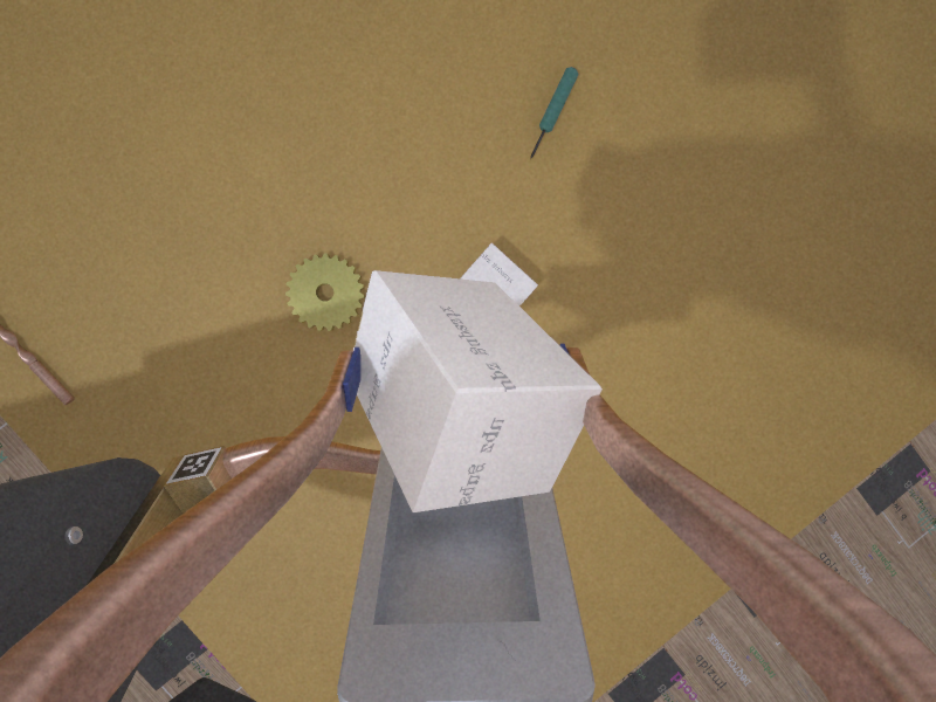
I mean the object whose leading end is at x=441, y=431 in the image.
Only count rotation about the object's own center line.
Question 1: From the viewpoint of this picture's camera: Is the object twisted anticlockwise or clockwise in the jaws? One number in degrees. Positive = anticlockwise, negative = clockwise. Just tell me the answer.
+26
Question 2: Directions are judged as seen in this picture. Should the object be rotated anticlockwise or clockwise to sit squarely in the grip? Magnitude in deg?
Clockwise, 26°
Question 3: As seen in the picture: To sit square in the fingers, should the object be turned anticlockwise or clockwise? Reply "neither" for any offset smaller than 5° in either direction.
Clockwise
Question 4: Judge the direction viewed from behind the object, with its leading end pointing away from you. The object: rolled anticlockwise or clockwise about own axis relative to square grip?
Anticlockwise
